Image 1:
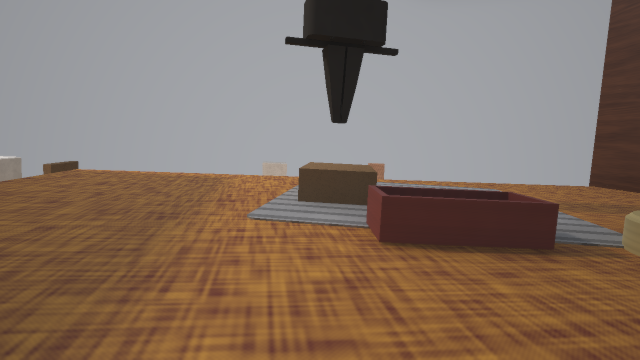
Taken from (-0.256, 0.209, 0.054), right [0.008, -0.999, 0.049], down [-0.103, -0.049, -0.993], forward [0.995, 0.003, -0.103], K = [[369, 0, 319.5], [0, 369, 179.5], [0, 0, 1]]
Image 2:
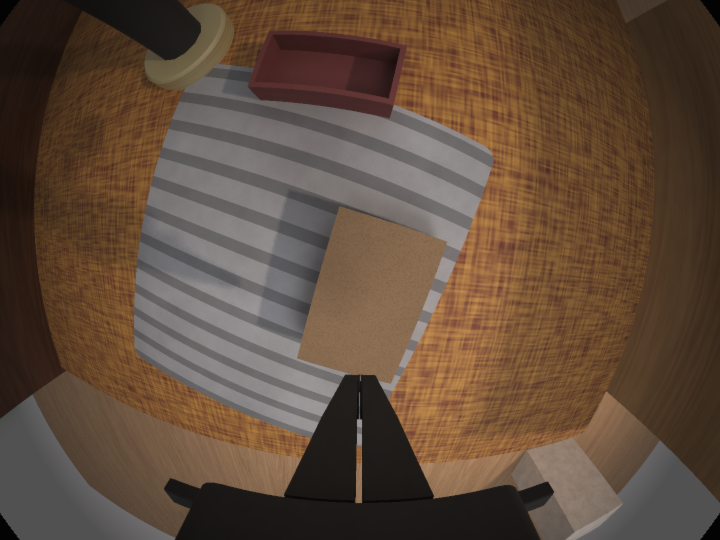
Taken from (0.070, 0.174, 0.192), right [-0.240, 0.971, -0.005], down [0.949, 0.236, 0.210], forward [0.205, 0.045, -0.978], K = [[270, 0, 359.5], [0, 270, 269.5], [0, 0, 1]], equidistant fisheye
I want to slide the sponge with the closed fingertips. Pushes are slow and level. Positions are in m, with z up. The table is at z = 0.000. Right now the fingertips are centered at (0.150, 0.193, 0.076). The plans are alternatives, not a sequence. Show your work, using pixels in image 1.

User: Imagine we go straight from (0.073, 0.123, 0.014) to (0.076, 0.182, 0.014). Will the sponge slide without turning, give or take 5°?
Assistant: Center of mass: (338, 180)
Path: (417, 192) to (350, 188)
Looking along the push, its line passes 0.047 m left of the center of mass.
Pushing on the left turns it clockwise.
Answer: No.

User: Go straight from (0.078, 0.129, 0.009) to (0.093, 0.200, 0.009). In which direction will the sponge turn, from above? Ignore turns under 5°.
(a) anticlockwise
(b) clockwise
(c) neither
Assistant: Center of mass: (338, 180)
Path: (408, 195) to (330, 189)
Looking along the push, its line passes 0.033 m left of the center of mass.
Pushing on the left turns it clockwise.
Answer: b

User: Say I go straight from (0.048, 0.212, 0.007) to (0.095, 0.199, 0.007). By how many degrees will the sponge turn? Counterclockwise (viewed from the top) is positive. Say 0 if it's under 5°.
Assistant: Center of mass: (338, 180)
Path: (317, 198) to (330, 191)
The line of the push goes through the center of mass.
That leaves almost no lever to turn it.
Answer: 0

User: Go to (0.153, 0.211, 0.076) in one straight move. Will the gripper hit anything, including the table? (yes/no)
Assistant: Path of the gripper's tip: (339, 123) to (322, 122)
Height above the table: 0.076 m to 0.076 m
Nothing is in the way.
Answer: no
